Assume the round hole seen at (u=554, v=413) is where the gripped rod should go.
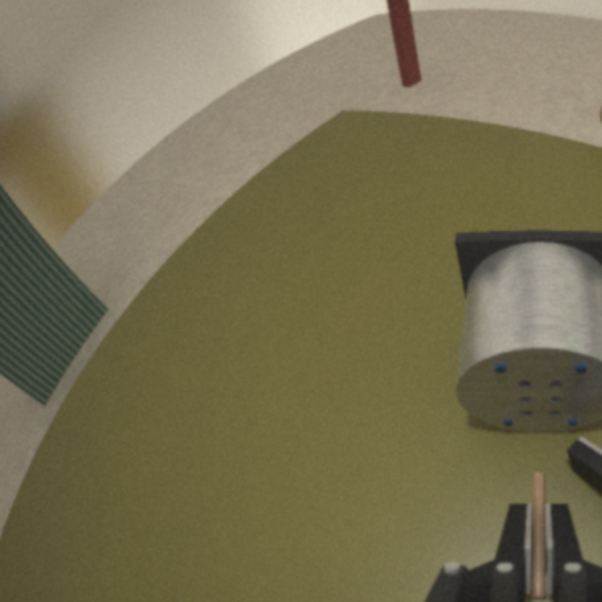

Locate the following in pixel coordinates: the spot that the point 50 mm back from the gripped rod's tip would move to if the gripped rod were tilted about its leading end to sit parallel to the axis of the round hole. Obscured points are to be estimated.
(538, 594)
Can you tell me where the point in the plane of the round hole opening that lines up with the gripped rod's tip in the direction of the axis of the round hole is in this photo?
(538, 415)
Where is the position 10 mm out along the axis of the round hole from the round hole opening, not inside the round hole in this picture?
(555, 434)
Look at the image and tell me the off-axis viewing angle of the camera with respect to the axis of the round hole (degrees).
62.7°
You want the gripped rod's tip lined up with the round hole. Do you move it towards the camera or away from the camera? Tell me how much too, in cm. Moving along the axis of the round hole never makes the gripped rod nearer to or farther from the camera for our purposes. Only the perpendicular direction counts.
towards, 0.2 cm
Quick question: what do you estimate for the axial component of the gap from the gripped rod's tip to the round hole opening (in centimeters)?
2.7 cm
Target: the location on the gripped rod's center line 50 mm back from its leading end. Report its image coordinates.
(538, 594)
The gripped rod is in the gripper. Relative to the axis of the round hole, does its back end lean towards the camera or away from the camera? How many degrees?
towards, 1.3°
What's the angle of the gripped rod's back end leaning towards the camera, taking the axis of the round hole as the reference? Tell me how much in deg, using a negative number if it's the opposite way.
1.3
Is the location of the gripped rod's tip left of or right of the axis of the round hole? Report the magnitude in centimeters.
left, 0.7 cm
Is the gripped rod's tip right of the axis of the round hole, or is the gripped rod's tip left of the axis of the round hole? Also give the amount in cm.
left, 0.7 cm
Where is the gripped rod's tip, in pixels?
(538, 473)
